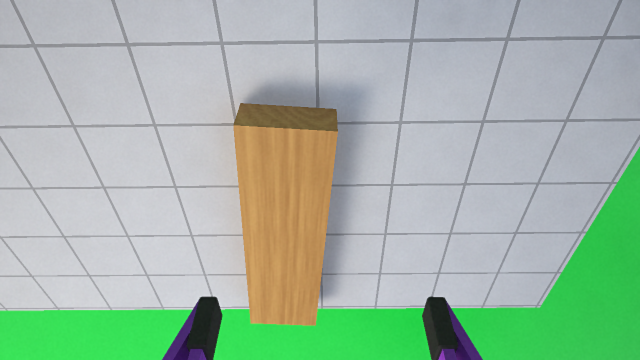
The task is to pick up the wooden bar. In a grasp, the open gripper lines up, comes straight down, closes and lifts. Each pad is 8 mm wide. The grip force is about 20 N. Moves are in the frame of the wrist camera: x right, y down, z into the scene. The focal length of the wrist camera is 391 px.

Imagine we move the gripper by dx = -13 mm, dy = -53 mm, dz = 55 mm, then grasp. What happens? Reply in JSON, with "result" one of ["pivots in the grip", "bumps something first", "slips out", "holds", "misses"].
{"result": "holds"}
